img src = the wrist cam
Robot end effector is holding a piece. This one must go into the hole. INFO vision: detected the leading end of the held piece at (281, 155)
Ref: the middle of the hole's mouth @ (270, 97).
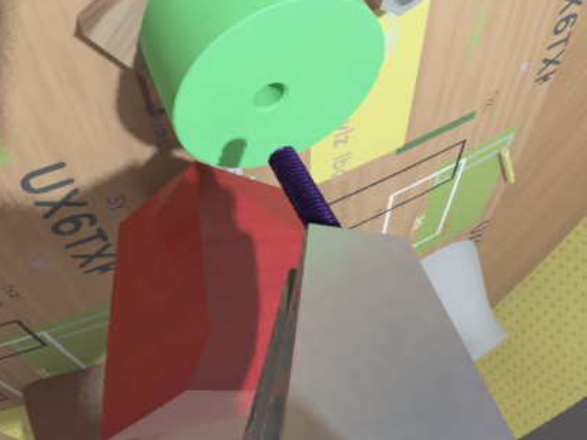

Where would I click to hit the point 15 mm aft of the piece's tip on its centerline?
(316, 216)

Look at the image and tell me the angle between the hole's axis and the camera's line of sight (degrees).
52.8°

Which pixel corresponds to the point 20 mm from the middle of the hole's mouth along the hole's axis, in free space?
(313, 168)

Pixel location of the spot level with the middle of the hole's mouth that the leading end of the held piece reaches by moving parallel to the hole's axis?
(250, 101)

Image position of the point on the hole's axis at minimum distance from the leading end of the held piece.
(302, 150)

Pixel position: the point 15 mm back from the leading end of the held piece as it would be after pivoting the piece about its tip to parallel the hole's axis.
(316, 216)

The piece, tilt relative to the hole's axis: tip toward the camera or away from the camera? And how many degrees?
away, 0.5°

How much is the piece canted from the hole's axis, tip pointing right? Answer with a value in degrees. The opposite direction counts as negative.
0.0

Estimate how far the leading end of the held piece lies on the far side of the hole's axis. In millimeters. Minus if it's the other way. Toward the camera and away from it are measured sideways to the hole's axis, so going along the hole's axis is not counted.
-2.5
